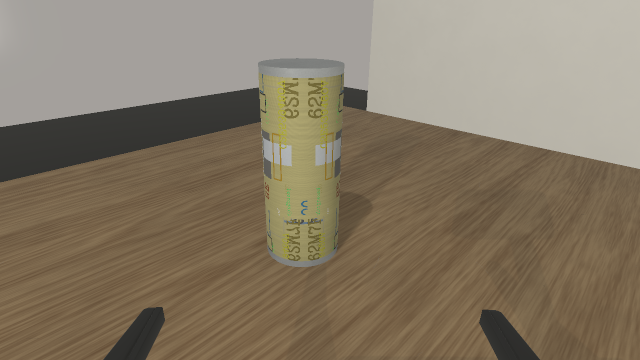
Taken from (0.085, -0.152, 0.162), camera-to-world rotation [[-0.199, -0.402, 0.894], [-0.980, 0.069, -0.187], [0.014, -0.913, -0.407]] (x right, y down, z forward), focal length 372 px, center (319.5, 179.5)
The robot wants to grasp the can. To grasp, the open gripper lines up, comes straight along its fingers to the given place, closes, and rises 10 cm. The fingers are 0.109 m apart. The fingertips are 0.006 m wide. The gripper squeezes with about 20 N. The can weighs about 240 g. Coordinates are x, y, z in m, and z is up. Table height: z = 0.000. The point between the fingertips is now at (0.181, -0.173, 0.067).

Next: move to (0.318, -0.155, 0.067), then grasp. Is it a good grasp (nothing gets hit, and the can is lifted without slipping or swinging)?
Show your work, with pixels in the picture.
Open fingertips: (171, 167) and (335, 169)
Their height above the table: 0.067 m
Way in: a finger hits the can at (336, 166).
Answer: No
